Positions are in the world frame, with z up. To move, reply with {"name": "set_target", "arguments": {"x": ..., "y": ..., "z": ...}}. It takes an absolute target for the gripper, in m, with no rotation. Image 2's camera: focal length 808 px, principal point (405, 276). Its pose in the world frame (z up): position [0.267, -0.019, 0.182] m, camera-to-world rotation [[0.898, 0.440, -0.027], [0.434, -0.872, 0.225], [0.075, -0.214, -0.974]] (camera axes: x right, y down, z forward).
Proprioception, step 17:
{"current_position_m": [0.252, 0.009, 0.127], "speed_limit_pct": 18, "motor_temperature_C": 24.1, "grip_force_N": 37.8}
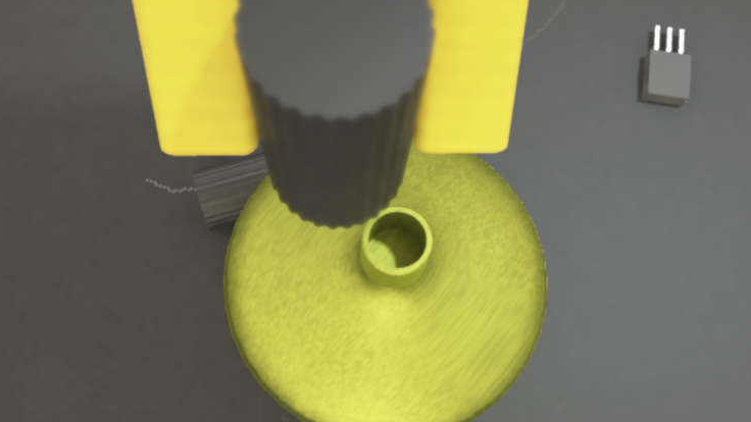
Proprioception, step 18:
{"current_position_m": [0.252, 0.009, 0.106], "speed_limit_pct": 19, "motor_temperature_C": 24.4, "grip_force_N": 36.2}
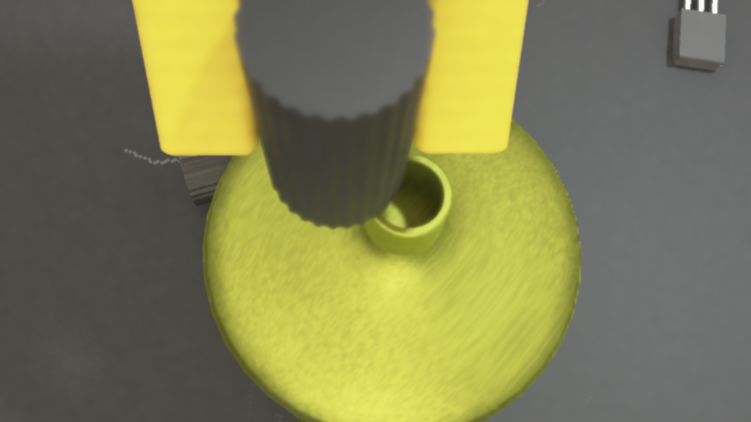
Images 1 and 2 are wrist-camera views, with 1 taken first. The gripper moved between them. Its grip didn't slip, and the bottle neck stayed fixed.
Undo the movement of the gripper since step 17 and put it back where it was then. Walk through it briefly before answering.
Now at [0.252, 0.009, 0.106]
Move by [0.000, 0.000, 0.021]
x: 0.252 + 0.000 = 0.252
y: 0.009 + 0.000 = 0.009
z: 0.106 + 0.021 = 0.127
Final answer: {"name": "set_target", "arguments": {"x": 0.252, "y": 0.009, "z": 0.127}}
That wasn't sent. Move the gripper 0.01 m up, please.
{"name": "set_target", "arguments": {"x": 0.252, "y": 0.009, "z": 0.116}}
